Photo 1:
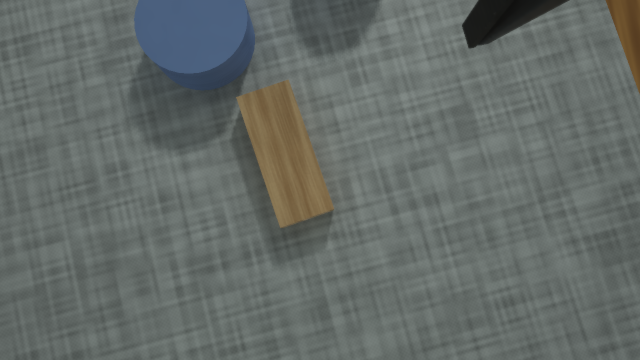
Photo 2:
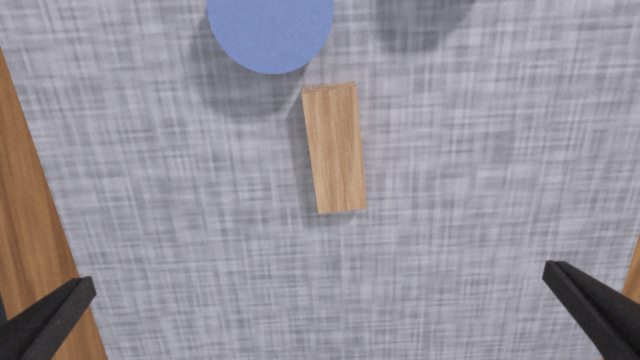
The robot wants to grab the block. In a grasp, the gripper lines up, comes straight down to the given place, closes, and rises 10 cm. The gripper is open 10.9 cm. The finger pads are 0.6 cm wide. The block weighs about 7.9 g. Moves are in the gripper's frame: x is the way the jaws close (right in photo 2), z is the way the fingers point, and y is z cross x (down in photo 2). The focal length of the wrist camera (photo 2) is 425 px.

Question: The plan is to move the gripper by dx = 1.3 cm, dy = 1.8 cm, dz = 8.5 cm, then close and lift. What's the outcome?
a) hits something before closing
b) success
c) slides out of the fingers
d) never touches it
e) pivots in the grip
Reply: b

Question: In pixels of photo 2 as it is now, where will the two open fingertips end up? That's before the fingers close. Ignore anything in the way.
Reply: (222, 194) and (468, 186)

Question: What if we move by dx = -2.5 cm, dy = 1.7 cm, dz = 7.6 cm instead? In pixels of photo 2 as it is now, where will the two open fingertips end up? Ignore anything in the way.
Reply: (127, 205) and (385, 196)
